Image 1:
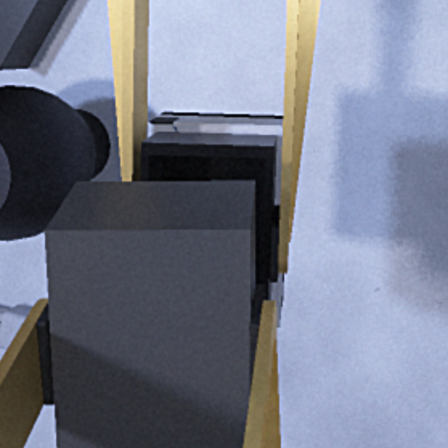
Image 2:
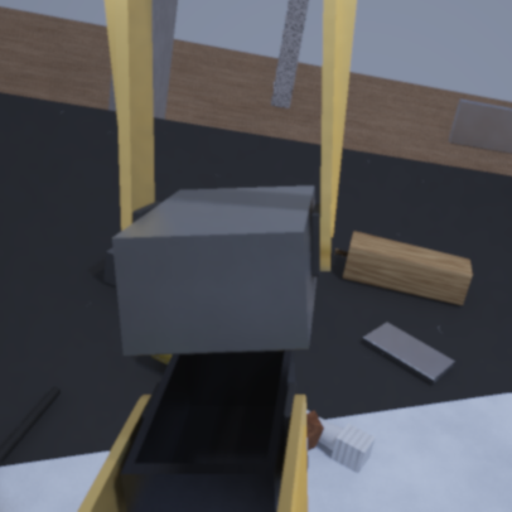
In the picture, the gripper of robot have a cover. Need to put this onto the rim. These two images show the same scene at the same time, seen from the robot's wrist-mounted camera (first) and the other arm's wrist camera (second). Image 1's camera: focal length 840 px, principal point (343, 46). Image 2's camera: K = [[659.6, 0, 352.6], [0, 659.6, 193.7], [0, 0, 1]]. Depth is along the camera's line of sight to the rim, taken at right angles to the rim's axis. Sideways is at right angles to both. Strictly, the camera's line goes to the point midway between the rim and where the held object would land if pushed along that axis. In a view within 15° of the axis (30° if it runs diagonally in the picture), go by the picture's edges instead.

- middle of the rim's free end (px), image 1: (204, 246)
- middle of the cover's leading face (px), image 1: (169, 299)
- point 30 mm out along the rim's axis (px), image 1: (187, 282)
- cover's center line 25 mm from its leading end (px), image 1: (151, 365)
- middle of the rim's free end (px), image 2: (219, 396)
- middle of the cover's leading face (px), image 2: (237, 306)
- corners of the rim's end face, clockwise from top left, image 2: (179, 338), (293, 338), (273, 473), (120, 473)
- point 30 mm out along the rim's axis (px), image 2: (210, 291)
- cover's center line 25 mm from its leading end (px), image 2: (231, 207)
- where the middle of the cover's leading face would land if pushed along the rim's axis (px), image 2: (242, 380)
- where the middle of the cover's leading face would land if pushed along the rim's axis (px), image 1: (184, 271)

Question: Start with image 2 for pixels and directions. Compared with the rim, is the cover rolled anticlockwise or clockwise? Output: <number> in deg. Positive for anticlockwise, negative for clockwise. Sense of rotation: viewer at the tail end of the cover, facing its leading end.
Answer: 1

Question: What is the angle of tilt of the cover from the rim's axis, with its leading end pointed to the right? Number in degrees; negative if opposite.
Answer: -1

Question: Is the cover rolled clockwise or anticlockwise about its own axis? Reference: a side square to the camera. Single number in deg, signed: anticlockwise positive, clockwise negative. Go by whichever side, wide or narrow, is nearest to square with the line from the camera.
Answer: -10

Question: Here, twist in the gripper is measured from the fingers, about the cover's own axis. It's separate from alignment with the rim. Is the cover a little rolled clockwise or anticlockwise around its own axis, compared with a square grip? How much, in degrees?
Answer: 0°

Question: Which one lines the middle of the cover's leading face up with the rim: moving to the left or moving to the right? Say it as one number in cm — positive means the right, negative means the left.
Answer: -0.61

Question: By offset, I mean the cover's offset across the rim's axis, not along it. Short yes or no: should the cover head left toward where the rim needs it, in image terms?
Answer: Yes

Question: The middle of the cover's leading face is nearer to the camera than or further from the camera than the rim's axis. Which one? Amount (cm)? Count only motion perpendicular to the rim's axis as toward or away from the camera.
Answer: further, 0.51 cm

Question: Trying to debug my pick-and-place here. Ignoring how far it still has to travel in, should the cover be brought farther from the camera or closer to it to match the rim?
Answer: Closer

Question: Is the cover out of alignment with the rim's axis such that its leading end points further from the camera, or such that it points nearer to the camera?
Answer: nearer

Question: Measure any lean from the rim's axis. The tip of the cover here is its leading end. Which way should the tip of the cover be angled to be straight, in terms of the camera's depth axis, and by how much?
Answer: Away from the camera, 11°

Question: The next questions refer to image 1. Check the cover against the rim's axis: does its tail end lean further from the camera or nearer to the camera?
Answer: further

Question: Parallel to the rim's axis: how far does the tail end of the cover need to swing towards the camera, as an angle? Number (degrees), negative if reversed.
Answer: 10
